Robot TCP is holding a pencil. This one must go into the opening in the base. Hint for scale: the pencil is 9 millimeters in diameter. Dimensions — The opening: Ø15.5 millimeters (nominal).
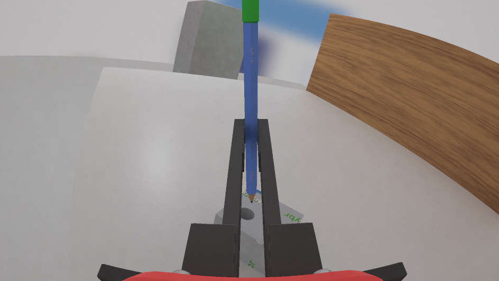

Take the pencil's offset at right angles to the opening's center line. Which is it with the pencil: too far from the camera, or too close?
Too close to the camera, 5.1 mm.

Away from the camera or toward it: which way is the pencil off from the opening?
toward

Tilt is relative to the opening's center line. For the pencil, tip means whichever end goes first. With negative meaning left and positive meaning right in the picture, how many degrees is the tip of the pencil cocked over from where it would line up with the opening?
13°

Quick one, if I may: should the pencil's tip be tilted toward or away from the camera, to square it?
Toward

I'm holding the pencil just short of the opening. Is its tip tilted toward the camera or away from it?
Away from the camera.

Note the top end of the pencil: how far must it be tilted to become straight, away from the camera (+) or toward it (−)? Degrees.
10°
